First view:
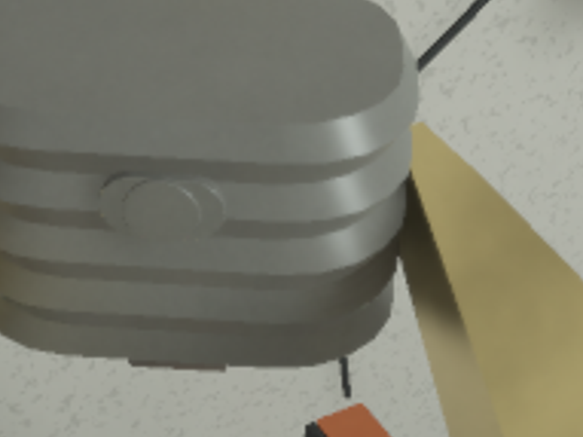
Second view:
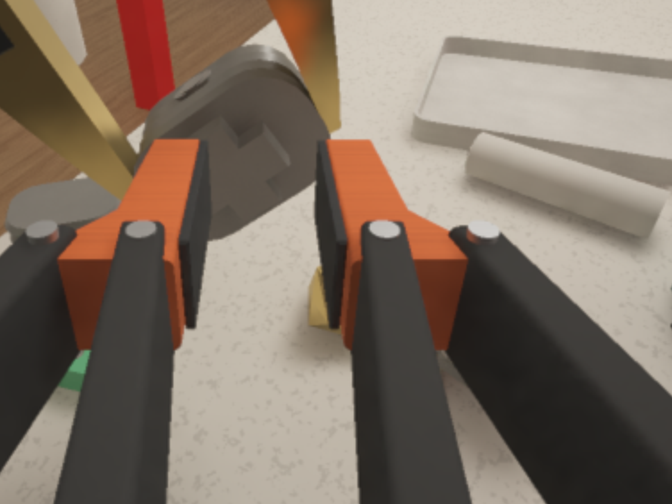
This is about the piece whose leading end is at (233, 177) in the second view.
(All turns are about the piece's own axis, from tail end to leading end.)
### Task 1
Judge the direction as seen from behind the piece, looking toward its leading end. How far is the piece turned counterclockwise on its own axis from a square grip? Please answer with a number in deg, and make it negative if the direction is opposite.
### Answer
-9

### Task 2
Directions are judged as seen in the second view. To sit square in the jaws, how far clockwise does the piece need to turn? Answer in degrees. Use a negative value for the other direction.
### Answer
+9
